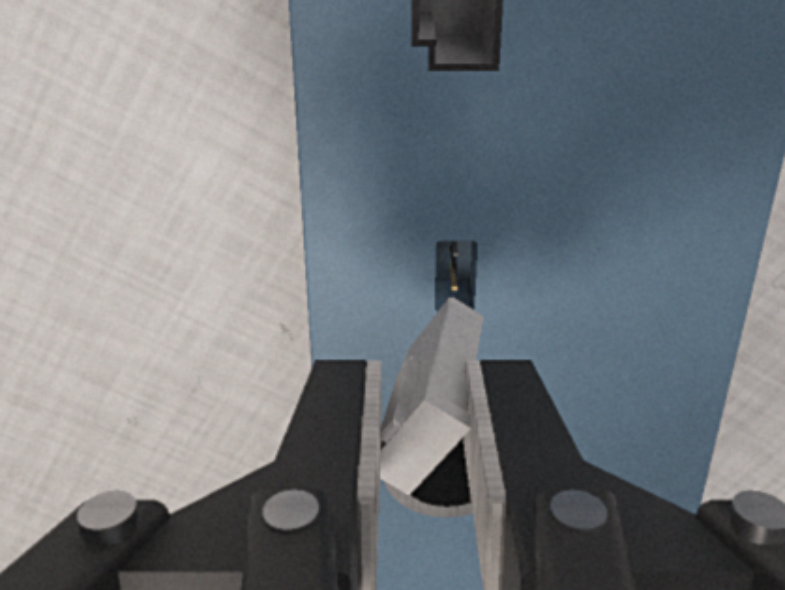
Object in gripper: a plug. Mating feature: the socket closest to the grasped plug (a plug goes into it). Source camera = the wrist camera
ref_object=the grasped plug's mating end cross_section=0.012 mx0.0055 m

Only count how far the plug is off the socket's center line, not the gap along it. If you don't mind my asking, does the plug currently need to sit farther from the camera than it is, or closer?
closer
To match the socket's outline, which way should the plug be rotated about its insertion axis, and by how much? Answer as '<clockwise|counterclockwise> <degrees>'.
counterclockwise 30
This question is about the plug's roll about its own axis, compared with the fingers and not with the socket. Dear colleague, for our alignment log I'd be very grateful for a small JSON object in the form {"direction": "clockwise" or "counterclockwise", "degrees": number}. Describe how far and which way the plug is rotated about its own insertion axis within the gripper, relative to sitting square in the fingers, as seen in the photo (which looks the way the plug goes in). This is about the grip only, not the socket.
{"direction": "clockwise", "degrees": 30}
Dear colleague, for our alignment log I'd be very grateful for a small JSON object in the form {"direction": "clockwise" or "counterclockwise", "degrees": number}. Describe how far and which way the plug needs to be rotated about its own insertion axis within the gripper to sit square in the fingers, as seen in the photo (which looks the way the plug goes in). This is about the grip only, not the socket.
{"direction": "counterclockwise", "degrees": 30}
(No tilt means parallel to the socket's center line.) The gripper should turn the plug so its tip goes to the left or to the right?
So the tip goes to the left.
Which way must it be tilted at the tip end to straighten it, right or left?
left
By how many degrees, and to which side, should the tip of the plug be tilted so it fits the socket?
12° to the left
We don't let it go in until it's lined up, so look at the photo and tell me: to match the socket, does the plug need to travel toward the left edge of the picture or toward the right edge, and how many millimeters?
Toward the right edge, 2.4 mm
